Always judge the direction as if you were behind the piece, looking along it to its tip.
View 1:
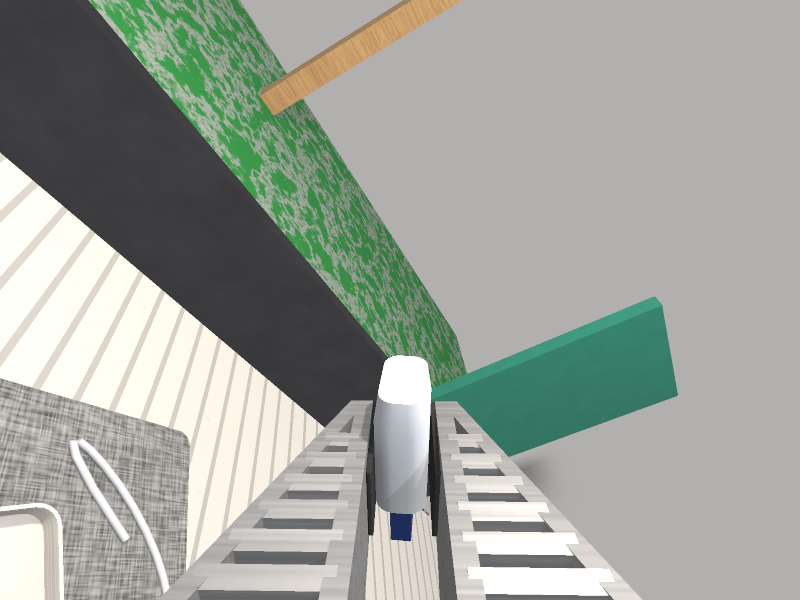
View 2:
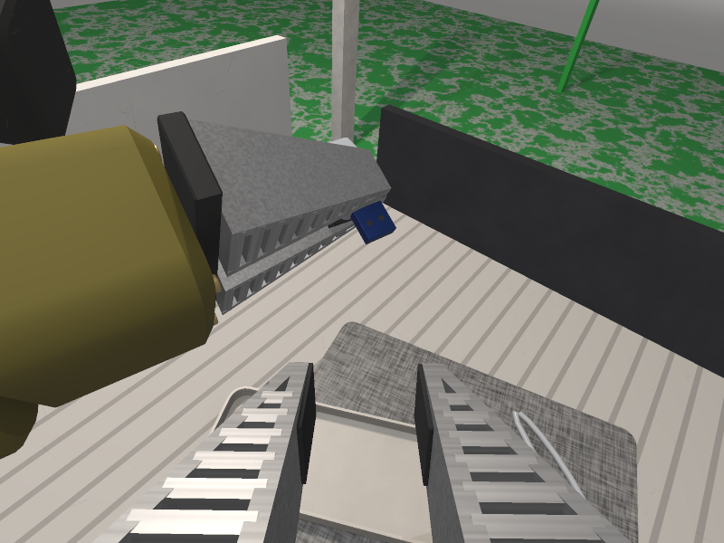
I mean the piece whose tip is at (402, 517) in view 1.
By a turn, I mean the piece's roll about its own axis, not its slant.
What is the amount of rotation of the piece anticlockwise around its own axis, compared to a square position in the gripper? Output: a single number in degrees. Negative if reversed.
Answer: -5
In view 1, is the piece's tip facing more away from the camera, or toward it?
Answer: away
